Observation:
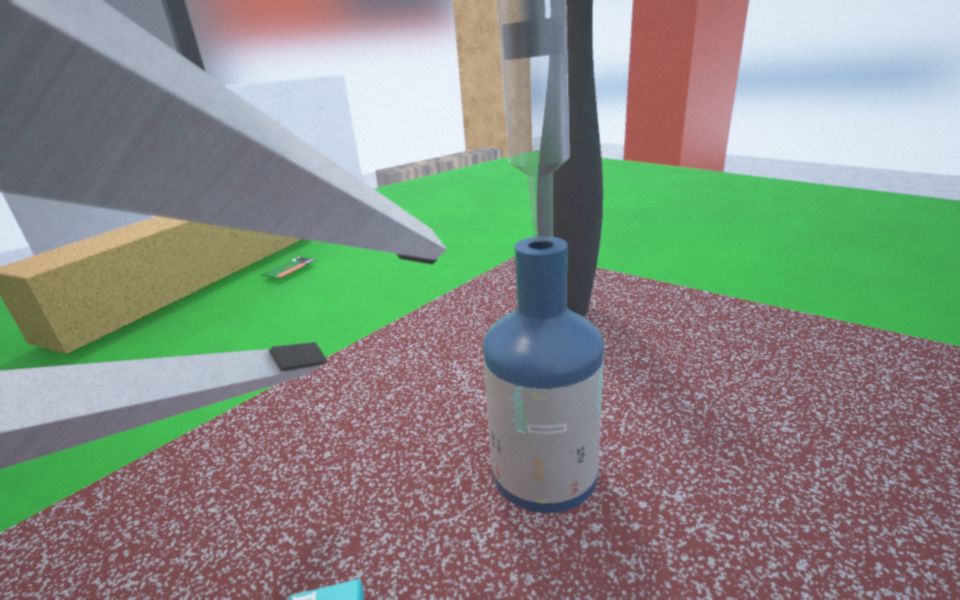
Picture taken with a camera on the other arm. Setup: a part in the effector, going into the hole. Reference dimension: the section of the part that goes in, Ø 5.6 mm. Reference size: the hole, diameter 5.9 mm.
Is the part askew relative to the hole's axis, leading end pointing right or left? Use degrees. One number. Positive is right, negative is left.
+1.9
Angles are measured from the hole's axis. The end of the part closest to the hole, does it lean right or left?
It leans right.
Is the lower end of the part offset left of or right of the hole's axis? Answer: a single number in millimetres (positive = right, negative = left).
+1
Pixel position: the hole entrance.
[540, 245]
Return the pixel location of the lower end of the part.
[543, 238]
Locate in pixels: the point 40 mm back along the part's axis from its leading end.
[533, 42]
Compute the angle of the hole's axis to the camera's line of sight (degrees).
69.7 deg
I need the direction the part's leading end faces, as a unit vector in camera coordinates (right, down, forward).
[0.11, 0.88, 0.46]
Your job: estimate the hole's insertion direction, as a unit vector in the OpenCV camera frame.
[0.07, 0.89, 0.46]
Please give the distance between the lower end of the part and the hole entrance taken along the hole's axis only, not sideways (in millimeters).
1 mm
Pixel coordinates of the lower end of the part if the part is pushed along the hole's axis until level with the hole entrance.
[543, 242]
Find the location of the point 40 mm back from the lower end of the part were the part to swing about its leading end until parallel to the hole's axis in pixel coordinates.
[540, 41]
